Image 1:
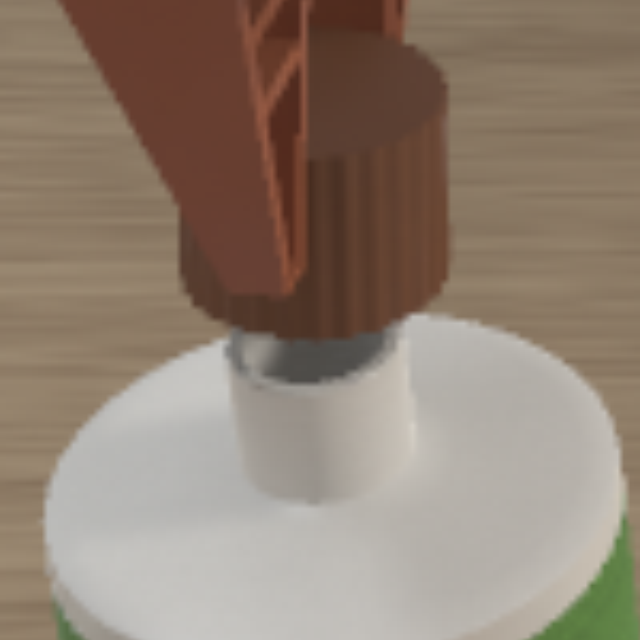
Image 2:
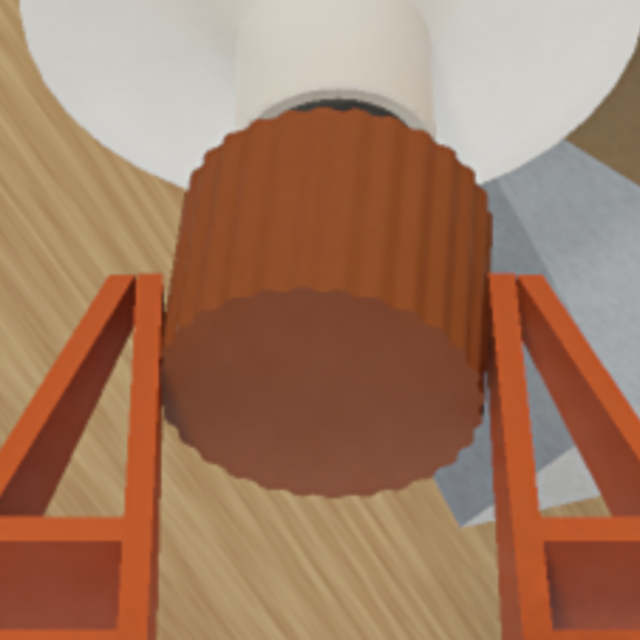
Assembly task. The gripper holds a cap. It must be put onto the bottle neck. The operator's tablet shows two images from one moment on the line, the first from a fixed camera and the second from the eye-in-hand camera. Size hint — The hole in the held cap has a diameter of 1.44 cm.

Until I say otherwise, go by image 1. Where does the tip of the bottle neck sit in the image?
(313, 339)

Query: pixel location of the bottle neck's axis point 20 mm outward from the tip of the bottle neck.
(283, 96)

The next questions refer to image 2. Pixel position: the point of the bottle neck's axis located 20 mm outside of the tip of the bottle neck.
(342, 419)

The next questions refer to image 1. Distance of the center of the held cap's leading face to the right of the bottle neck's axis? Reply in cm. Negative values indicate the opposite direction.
+0.07

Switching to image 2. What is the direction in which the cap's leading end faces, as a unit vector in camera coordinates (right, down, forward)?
[0.10, -0.71, 0.70]

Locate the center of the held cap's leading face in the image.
(337, 218)

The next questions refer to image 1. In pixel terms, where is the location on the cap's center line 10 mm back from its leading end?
(312, 142)

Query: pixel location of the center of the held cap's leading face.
(315, 270)

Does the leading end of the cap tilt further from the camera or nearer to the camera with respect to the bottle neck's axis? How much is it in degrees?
Nearer, 4°

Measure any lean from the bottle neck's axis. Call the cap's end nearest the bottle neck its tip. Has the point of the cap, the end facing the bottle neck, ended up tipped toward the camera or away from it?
Toward the camera

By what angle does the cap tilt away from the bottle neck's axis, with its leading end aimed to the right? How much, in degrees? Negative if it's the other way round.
-5

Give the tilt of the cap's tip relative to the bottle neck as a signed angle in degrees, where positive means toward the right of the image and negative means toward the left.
-5°

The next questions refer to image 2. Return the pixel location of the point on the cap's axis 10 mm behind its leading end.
(324, 344)

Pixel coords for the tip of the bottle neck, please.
(336, 154)

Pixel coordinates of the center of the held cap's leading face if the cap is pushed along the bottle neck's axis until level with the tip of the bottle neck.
(335, 146)

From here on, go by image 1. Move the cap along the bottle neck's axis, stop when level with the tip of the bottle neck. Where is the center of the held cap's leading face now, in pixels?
(323, 339)

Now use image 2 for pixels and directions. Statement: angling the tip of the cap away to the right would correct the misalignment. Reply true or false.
false

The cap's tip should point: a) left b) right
a
